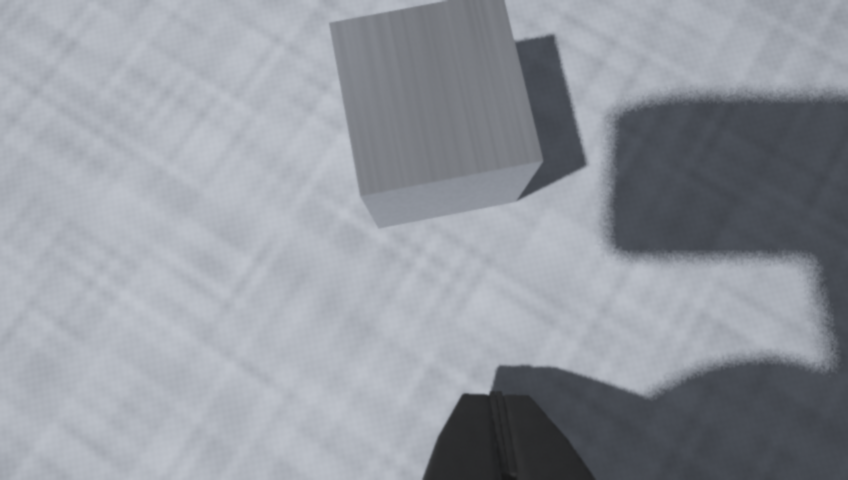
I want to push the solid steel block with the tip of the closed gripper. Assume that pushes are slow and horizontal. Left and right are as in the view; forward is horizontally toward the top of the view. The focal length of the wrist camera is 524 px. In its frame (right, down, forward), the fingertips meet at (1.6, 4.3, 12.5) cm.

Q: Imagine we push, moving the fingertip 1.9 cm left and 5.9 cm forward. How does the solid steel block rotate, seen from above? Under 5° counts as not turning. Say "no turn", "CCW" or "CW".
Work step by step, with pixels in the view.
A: The push goes from (493, 421) to (414, 181).
In the view, it goes mostly up.
The center of mass is at (433, 123). Projected to the push's height, it's at (433, 129).
The push's line passes left of the center of mass.
Pushing up, left of the center of mass, turns it clockwise.
Answer: CW

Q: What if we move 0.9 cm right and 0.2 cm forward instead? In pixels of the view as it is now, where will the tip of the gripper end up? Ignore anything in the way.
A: (531, 414)

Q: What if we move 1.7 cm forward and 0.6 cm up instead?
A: (494, 351)
